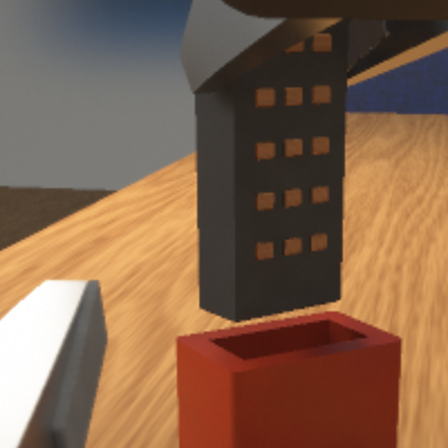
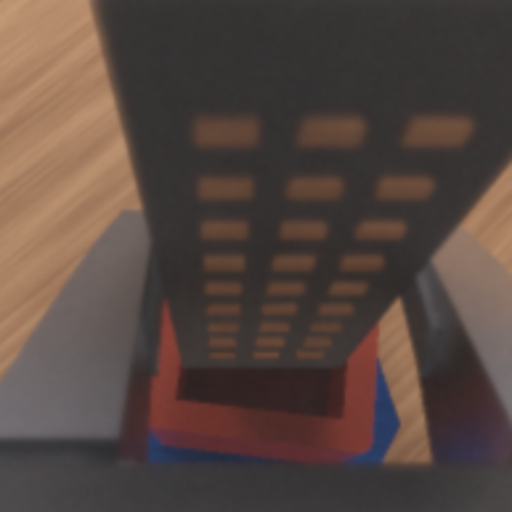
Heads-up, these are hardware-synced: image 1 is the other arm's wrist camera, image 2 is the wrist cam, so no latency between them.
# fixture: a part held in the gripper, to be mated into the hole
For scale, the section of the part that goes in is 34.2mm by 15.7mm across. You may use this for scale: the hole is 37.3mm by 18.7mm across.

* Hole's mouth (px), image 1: (289, 338)
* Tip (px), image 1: (271, 305)
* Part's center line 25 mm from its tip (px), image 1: (271, 209)
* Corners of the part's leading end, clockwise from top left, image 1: (203, 310), (302, 290), (337, 301), (236, 322)
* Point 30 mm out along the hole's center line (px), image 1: (290, 222)
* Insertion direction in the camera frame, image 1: [-0.01, 0.95, 0.32]
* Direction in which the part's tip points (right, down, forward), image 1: [-0.01, 0.95, 0.32]
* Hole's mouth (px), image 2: (263, 367)
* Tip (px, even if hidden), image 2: (261, 331)
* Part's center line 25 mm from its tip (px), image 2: (267, 303)
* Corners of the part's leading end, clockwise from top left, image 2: (186, 300), (335, 300), (338, 364), (185, 364)
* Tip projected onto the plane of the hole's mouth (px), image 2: (259, 338)
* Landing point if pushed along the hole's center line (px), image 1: (271, 332)
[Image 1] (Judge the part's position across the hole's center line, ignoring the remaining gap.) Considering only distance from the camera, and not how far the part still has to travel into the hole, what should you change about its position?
Move it closer to the camera
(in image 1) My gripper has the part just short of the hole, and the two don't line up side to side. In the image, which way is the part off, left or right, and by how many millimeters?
Left, 4.7 mm
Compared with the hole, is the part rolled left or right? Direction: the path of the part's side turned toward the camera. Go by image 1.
Right
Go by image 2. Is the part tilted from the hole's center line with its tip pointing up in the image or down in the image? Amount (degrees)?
0.0°
